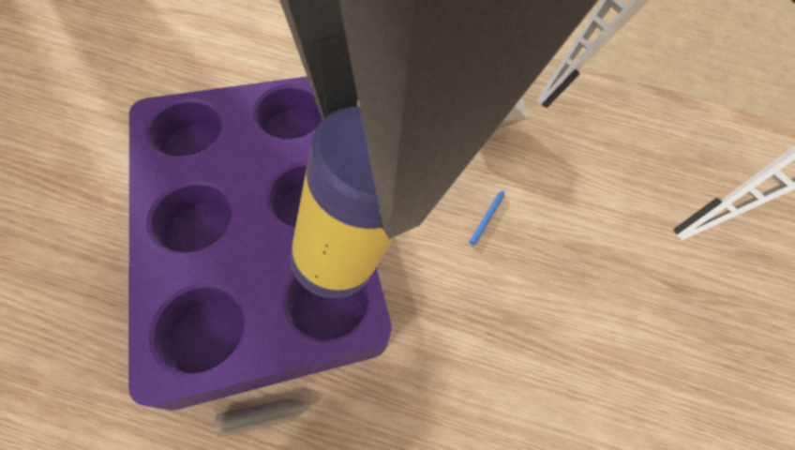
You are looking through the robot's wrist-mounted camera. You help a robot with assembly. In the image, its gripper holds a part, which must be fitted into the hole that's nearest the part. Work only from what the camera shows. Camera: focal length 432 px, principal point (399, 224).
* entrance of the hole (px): (327, 297)
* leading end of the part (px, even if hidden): (332, 260)
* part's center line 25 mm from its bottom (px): (341, 236)
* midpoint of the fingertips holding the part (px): (369, 173)
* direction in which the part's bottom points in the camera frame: [-0.29, 0.48, 0.83]
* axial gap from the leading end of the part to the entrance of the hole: 49 mm
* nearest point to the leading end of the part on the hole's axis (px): (320, 266)
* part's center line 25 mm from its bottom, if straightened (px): (328, 238)
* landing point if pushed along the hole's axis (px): (337, 292)

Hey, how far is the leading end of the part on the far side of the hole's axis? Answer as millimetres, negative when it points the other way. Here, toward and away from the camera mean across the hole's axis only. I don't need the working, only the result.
1

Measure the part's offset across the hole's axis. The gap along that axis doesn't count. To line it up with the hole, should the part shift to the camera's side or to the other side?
the camera's side

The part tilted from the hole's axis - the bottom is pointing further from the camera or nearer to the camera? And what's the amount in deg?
0 degrees

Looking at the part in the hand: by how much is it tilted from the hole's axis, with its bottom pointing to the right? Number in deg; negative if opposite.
-13

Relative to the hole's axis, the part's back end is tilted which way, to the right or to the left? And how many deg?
13 degrees right
